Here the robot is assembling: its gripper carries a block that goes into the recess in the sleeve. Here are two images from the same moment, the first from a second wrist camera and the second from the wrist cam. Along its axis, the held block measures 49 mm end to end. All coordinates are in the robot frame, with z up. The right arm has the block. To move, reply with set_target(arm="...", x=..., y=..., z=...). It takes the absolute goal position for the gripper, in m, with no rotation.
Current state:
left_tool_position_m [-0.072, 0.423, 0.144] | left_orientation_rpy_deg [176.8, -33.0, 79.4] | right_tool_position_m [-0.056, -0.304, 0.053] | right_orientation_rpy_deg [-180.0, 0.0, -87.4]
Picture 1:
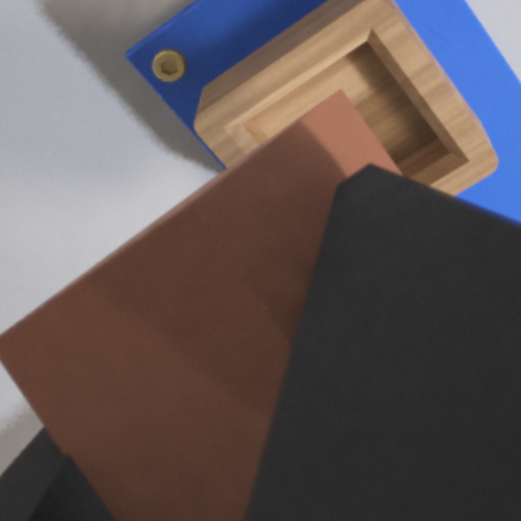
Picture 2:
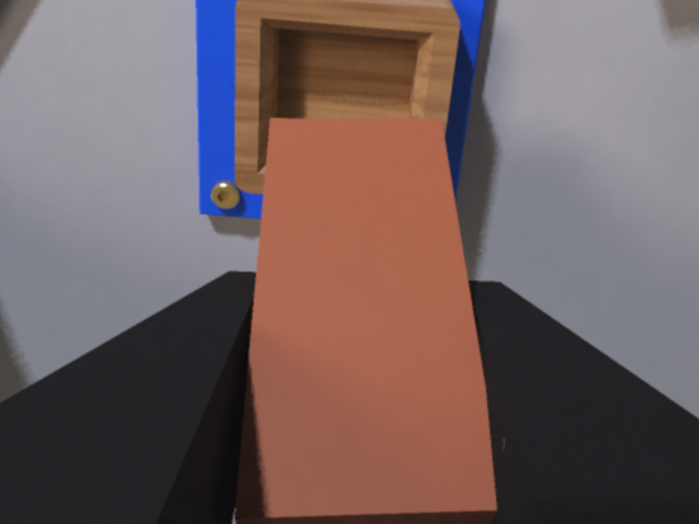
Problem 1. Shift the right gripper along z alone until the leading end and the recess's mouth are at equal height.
set_target(arm="right", x=-0.056, y=-0.304, z=0.034)
